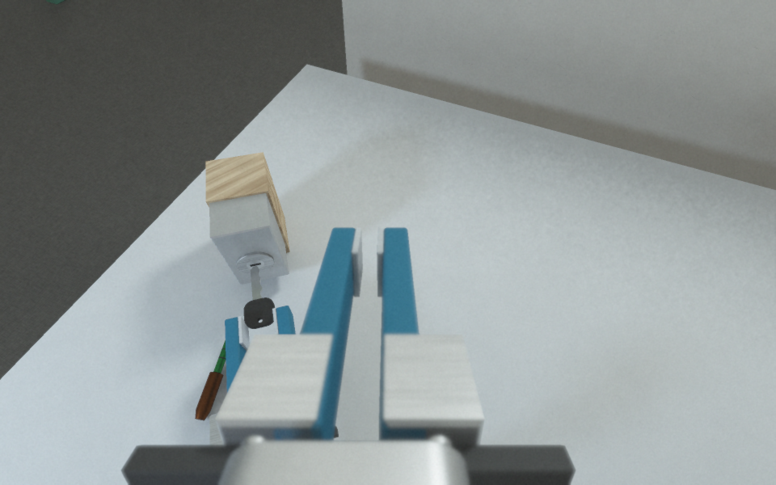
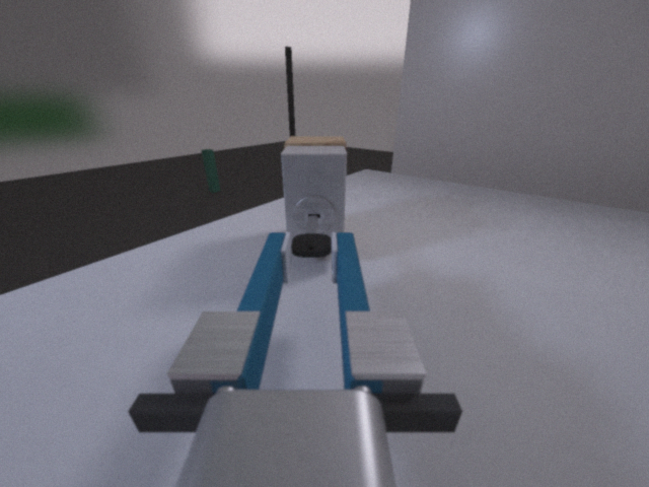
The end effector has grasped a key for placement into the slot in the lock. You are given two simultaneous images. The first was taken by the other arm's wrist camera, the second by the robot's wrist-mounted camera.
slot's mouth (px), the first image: (255, 264)
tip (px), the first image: (255, 266)
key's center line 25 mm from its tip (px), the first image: (257, 292)
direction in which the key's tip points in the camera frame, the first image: [-0.26, -0.80, 0.53]
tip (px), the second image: (314, 217)
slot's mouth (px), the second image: (314, 216)
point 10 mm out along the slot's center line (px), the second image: (313, 221)
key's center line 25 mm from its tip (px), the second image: (312, 231)
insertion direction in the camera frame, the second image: [0.00, -0.46, 0.89]
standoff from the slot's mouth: 2 mm
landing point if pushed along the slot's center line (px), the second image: (314, 216)
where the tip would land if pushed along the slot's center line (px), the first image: (255, 264)
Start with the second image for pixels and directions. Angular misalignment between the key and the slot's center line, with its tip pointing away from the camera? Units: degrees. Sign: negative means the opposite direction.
0
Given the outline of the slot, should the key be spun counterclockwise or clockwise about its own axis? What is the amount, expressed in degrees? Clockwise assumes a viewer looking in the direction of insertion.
0°
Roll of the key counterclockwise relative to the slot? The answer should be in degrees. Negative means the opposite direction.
0
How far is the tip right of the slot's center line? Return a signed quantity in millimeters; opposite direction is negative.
0
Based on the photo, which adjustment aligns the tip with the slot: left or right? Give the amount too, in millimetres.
0 mm
